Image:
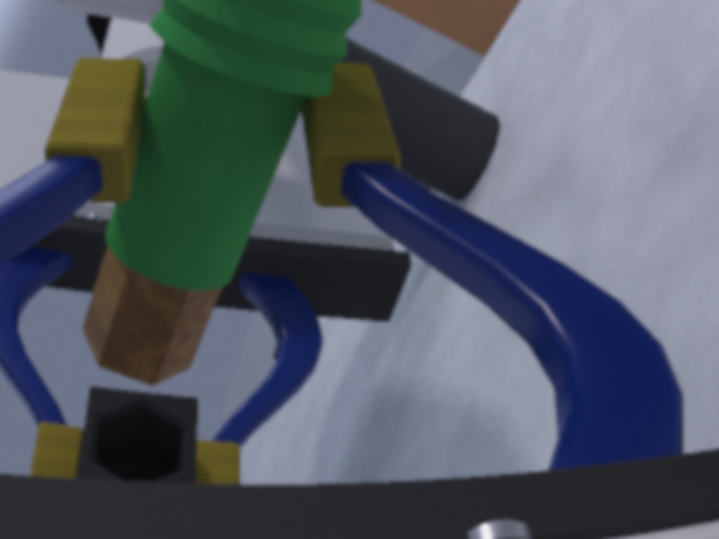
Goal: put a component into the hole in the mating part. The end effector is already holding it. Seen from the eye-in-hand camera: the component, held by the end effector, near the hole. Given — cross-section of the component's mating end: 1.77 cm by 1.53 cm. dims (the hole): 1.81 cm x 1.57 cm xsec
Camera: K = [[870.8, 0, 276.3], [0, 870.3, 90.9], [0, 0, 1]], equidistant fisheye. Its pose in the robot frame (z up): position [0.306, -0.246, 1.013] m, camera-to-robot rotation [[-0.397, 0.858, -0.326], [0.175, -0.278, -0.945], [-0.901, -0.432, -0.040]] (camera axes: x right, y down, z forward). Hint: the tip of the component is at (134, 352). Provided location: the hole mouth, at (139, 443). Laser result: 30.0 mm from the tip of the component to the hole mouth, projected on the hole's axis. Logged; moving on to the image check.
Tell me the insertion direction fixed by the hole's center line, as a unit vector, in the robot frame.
[0.59, -0.78, -0.22]

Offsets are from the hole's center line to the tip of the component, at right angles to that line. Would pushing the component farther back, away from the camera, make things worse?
No

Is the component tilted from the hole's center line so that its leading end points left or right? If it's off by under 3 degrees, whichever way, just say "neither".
left

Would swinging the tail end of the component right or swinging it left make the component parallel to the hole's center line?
left

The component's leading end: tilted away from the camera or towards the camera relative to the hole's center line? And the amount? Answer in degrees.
towards, 19 degrees

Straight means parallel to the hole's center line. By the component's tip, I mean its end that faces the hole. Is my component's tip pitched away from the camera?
No.

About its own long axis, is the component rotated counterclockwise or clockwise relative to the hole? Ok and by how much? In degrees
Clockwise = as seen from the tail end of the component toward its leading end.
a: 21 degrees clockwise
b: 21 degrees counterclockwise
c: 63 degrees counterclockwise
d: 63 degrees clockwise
b

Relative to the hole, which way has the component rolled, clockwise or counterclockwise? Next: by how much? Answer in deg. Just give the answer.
counterclockwise, 21 degrees

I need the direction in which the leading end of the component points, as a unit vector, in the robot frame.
[0.84, -0.53, -0.09]
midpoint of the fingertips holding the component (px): (223, 85)
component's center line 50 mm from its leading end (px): (242, 49)
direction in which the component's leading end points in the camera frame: [-0.34, 0.91, 0.23]
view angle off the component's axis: 57 degrees
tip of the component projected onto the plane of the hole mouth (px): (126, 452)
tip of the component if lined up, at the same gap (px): (150, 342)
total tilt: 22 degrees
